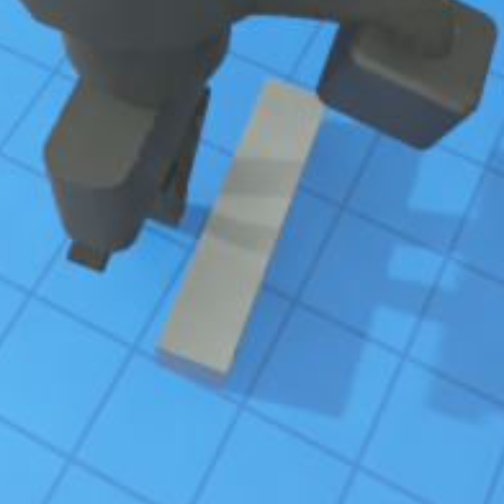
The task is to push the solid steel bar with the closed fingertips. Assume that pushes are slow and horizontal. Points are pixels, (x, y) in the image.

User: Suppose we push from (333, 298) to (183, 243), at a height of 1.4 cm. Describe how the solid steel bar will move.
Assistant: It slides, and turns clockwise by about 40° (seen from above).

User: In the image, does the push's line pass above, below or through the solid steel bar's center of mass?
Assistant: Below it

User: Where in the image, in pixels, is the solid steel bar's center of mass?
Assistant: (245, 227)

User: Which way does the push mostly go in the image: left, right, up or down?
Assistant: left
